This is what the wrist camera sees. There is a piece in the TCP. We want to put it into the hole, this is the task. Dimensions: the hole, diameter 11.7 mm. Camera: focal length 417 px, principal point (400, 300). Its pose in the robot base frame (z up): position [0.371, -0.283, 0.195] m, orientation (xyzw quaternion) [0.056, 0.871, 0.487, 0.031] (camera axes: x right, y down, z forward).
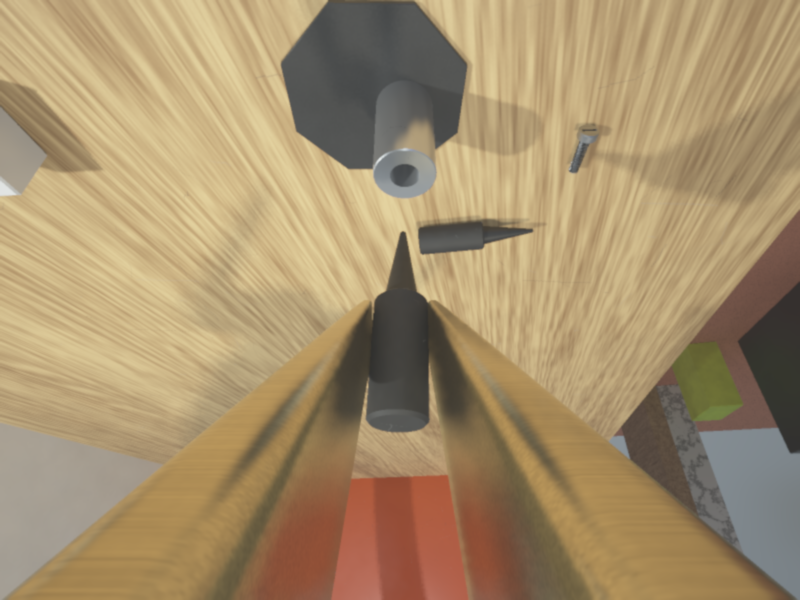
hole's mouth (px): (404, 175)
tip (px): (403, 233)
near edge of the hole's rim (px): (404, 163)
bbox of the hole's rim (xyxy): [389, 163, 419, 187]
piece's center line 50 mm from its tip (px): (399, 362)
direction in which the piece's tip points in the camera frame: [0.03, -0.83, 0.56]
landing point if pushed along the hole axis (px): (402, 175)
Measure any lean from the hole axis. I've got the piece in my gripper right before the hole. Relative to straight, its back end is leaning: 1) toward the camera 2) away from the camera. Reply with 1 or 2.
1
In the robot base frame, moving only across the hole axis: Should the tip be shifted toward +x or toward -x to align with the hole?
-x
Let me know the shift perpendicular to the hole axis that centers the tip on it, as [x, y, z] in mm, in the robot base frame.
[-0.7, 0.5, 0.0]
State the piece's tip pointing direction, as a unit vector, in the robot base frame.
[-0.02, 0.05, -1.00]
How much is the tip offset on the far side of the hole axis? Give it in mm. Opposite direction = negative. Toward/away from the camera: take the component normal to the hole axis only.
-0.4
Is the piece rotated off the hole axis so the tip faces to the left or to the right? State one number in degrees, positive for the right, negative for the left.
1
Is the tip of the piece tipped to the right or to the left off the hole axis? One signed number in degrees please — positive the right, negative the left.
1
